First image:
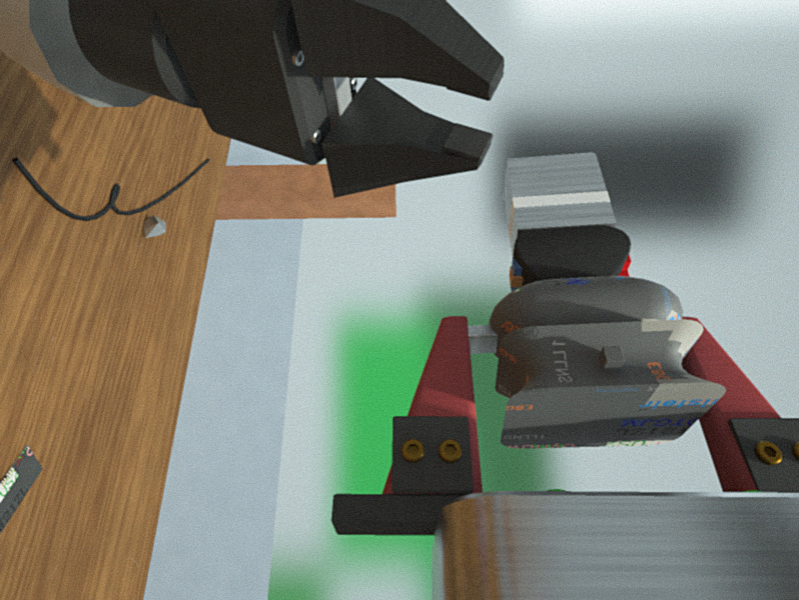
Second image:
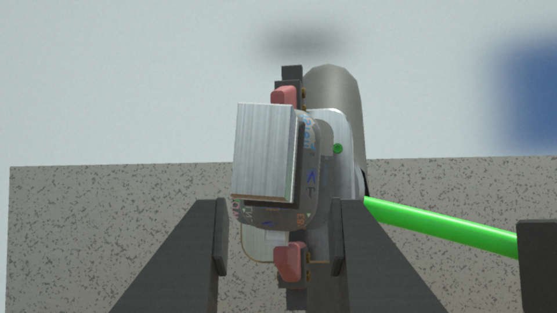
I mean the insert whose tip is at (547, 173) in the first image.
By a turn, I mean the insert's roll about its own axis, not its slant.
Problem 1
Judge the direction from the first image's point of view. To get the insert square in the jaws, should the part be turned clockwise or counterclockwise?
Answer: Clockwise
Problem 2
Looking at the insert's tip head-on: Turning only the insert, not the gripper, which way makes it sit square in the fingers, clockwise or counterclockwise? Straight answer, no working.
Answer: Counterclockwise
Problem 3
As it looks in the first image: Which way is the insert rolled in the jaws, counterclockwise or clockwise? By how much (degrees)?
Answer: Counterclockwise, 5°
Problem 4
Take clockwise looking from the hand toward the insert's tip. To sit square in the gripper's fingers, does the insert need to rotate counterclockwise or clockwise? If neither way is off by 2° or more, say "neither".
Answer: Clockwise
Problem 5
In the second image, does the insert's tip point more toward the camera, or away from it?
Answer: Toward
